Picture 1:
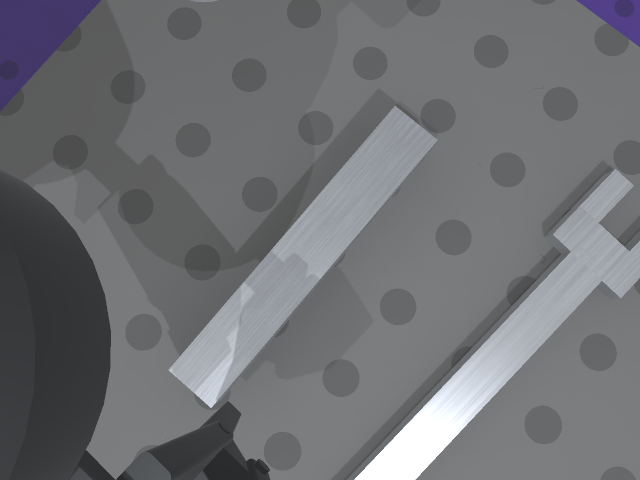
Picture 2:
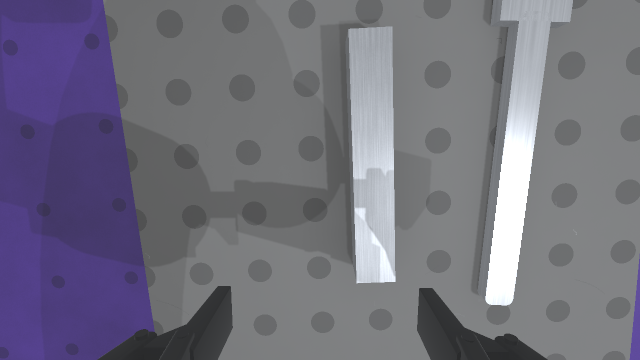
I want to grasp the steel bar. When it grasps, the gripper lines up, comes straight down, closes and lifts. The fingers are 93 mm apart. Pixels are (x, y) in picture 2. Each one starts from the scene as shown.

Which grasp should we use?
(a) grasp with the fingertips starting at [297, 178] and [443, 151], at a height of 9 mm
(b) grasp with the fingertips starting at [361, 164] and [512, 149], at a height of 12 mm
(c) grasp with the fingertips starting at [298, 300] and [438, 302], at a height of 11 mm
(a)
